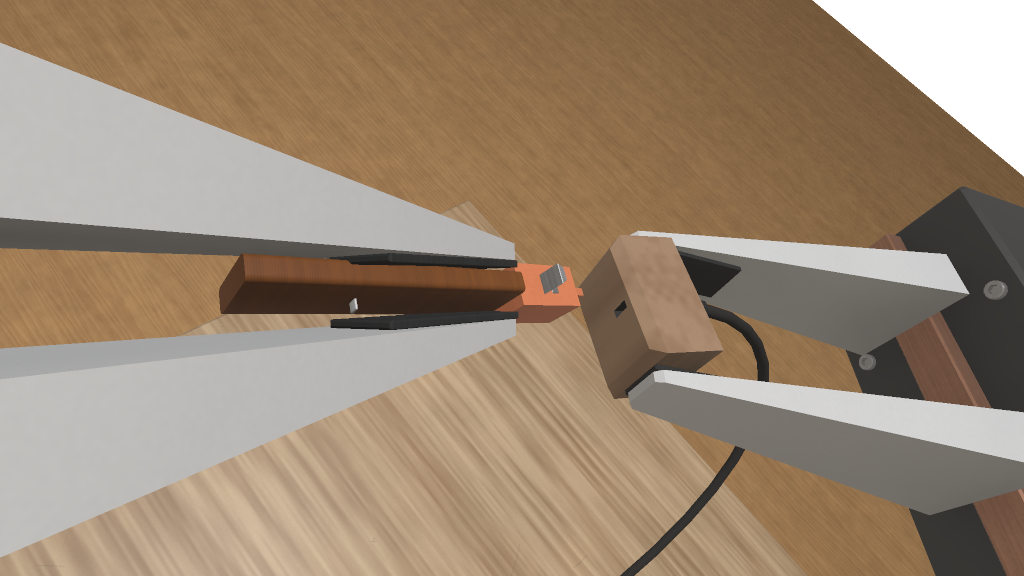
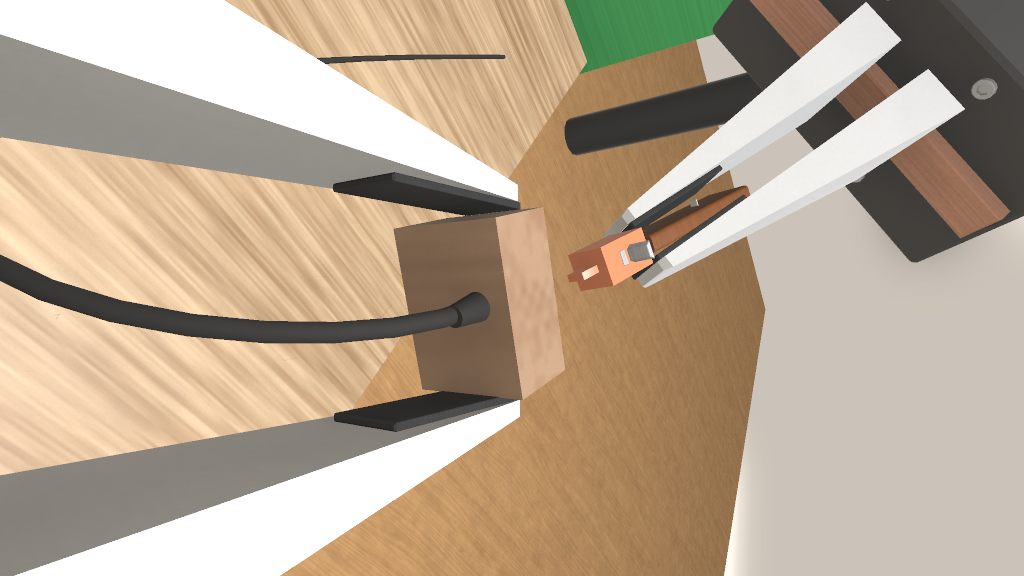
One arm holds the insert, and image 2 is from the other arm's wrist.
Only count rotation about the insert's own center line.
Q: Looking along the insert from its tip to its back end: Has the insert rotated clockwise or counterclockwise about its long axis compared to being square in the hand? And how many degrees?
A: 22.4° clockwise

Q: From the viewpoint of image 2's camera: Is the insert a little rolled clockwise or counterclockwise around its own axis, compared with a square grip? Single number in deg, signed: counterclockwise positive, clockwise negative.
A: -22.4

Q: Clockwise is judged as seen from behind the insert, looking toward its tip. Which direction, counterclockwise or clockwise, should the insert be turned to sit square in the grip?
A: clockwise

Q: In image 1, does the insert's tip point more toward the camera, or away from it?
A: away

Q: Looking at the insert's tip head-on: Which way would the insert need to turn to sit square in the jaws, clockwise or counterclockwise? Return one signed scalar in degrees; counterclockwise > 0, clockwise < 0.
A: 22.4
